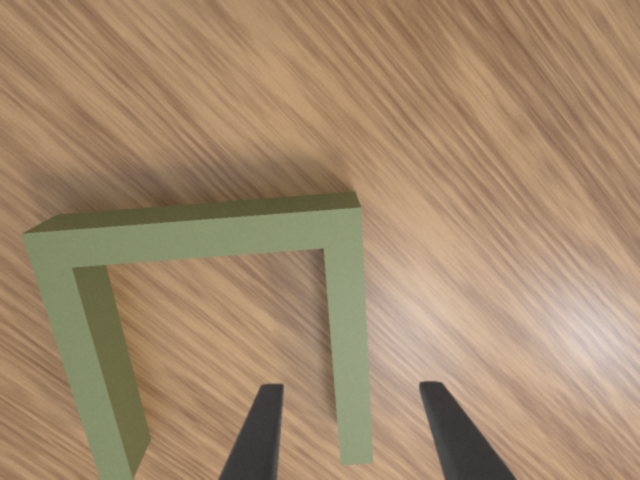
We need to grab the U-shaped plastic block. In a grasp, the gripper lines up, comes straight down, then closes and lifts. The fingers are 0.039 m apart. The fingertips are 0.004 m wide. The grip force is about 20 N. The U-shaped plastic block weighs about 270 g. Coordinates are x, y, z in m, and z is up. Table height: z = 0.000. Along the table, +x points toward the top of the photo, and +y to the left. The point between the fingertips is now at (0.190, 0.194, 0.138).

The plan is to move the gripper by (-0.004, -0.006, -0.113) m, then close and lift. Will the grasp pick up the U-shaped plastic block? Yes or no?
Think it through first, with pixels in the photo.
Open fingertips: (308, 255) and (382, 254)
Their height above the table: 0.025 m
Way in: clear.
The fingers overlap it by 0.009 m from their tips.
Width at the pads: 0.019 m
Once gripped, the pads press on it head-on.
Weight: about 270 g
Center of mass: (216, 313), 0.083 m horizontally from the middle of where it's gripped
The pads can hold that.
Answer: Yes

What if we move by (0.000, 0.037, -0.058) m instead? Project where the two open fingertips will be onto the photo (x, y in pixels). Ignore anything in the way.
(200, 297) and (296, 295)

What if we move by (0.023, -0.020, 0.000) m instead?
(354, 317) and (498, 315)

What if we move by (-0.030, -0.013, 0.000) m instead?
(328, 467) and (453, 465)

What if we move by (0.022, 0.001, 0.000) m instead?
(277, 321) and (420, 319)
